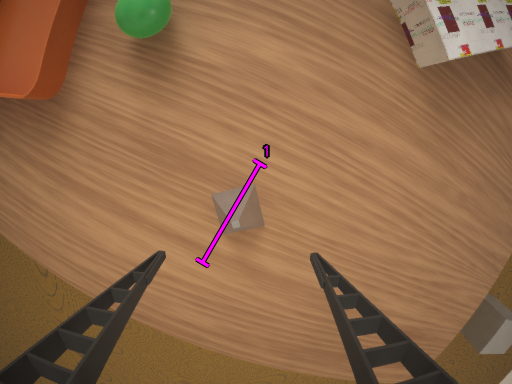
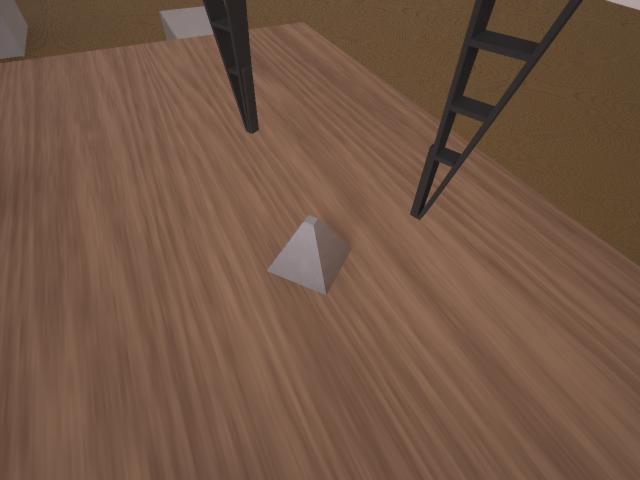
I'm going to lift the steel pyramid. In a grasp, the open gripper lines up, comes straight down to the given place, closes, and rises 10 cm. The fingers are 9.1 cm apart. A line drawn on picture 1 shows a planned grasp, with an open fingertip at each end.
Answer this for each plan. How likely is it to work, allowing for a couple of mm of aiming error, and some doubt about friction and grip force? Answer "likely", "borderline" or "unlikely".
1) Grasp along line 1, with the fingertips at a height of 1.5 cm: unlikely
